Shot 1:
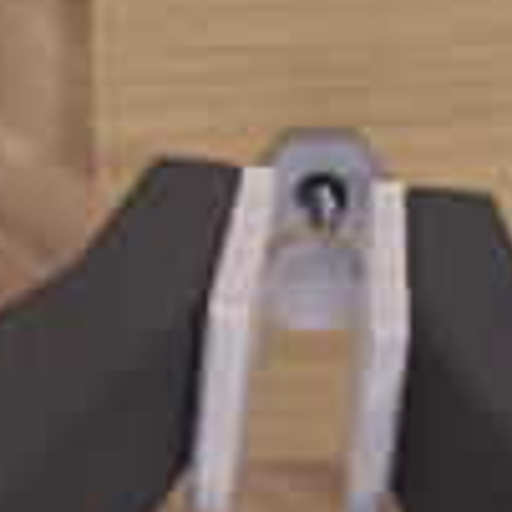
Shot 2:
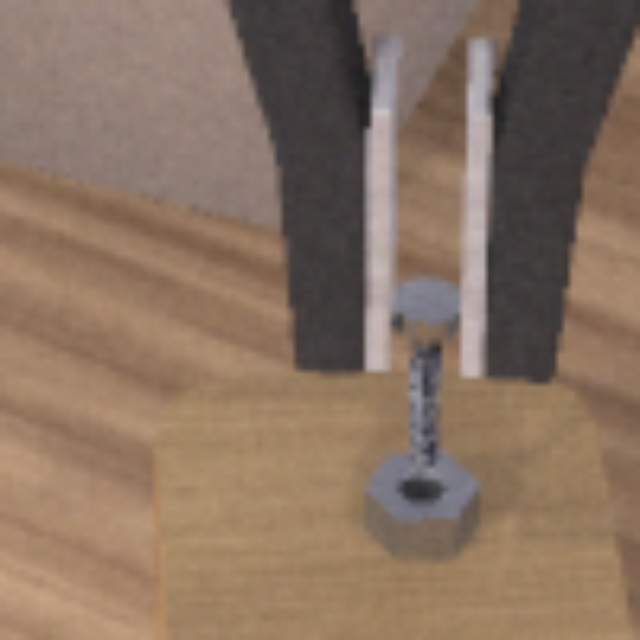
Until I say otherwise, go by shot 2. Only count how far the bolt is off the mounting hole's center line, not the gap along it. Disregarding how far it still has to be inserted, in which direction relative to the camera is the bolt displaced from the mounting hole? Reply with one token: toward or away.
toward
